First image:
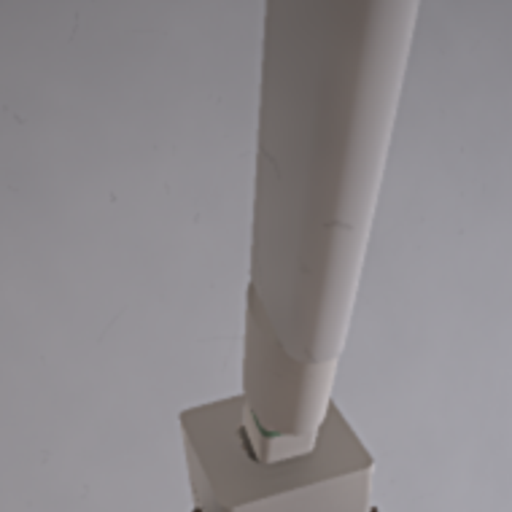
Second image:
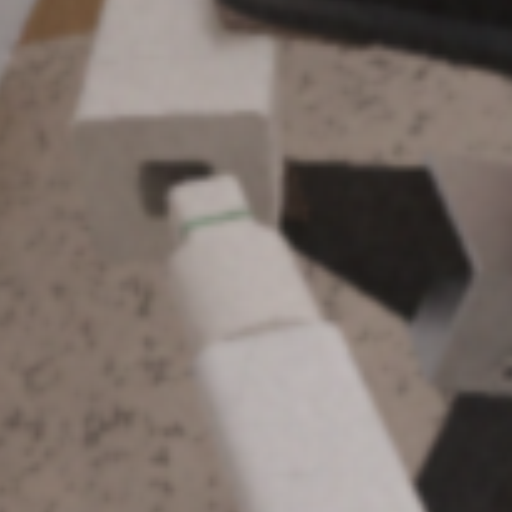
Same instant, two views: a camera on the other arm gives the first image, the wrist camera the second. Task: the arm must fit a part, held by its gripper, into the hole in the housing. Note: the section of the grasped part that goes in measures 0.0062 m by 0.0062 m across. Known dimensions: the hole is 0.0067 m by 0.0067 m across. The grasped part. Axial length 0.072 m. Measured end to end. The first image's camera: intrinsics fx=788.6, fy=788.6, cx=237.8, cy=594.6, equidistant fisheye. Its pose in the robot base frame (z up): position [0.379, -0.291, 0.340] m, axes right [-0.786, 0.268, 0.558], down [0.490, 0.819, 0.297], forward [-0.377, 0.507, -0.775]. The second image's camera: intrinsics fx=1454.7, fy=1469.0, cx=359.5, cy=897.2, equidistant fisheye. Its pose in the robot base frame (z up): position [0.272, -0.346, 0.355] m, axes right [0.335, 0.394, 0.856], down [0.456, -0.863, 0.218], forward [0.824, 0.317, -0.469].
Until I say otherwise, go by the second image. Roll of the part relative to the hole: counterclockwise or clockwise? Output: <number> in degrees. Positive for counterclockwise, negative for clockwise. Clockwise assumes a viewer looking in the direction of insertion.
-1

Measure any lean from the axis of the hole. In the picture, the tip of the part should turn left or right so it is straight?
right

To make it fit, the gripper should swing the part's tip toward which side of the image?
Right
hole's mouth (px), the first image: (272, 436)
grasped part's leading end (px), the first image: (278, 434)
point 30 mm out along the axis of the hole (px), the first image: (255, 179)
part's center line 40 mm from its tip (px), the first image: (320, 117)
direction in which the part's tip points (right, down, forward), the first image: [-0.03, 0.34, 0.94]
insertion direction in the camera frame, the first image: [0.08, 0.61, 0.79]
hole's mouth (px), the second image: (177, 191)
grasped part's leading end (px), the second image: (203, 207)
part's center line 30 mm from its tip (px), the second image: (300, 438)
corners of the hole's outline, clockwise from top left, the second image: (135, 163), (211, 160), (217, 218), (144, 221)
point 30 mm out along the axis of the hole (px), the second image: (142, 430)
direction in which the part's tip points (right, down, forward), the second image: [-0.31, -0.86, 0.40]
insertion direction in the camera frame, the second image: [0.01, -0.90, 0.43]
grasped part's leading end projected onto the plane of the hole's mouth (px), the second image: (205, 191)
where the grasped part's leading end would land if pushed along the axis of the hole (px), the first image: (279, 451)
